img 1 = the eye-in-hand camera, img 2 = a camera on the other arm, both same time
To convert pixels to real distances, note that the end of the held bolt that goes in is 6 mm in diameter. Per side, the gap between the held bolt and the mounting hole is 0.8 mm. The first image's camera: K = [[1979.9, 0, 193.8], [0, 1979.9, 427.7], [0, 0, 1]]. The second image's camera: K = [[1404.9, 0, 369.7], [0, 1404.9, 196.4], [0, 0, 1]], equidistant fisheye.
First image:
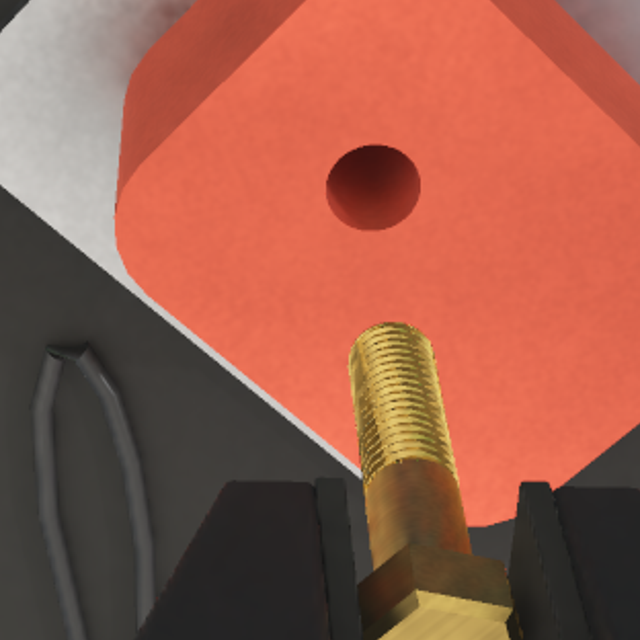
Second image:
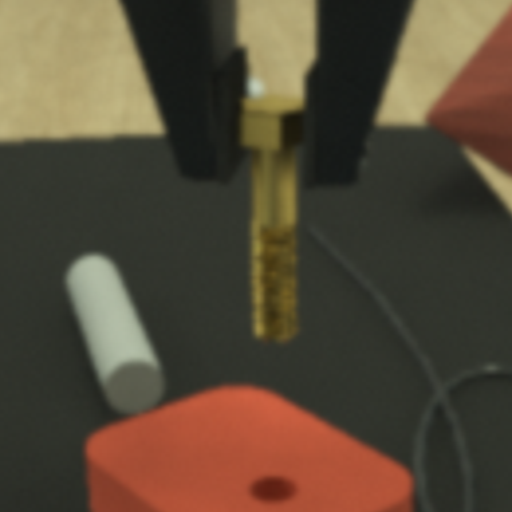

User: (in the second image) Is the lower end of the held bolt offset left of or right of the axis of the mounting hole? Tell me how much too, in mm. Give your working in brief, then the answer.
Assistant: Tip at (275, 332), mounting hole at (273, 489)
Gap along the axis ≈ 25.9 mm
Pushed straight in, it lands at (278, 488)
Its miss has a component of 4.8 px right
Scale that way ≈ 6.65 px/mm
Offset = 4.8 / 6.65 = 0.7 mm
So: Right, 0.7 mm
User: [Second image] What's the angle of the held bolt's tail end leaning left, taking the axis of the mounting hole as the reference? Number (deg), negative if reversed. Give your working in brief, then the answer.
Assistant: Tip at (275, 332)
30 mm back along its center line: (274, 130)
If it were straight, that would be at (273, 130)
The difference has a component of 0.5 px right
At about 7.4 px/mm, that's 0.5 / 7.4 = 0.1 mm
Its tail end leans asin(0.1 / 30) = 0° that way
So: 0
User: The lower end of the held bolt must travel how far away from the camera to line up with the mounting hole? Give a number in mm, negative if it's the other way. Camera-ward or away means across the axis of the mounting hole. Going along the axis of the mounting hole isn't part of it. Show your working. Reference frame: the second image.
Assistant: The second image: tip at (275, 332), mounting hole at (273, 489)
The first image: tip at (390, 357), mounting hole at (373, 188)
Let g be the gap along the axis, d the offset away from the second image's camera, and s the offset to the right in the second image
s ≈ 0.7 mm
In the second image it looks 22.3 mm out along the axis: 0.86 g + 0.52 d = 22.3
In the first image it looks 11.5 mm out along the axis: 0.44 g + 0.9 d - 0.04 s = 11.5
Solving: g = 25.8 mm, d = 0.2 mm
So: -0.2
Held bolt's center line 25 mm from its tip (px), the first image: (424, 575)
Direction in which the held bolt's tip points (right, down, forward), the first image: [0.01, -0.53, 0.85]
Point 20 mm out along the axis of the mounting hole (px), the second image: (271, 370)
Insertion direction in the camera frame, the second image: [-0.01, 0.94, 0.33]
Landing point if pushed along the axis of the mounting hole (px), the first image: (364, 193)
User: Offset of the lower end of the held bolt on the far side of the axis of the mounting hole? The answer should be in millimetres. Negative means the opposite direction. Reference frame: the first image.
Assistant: +0.3
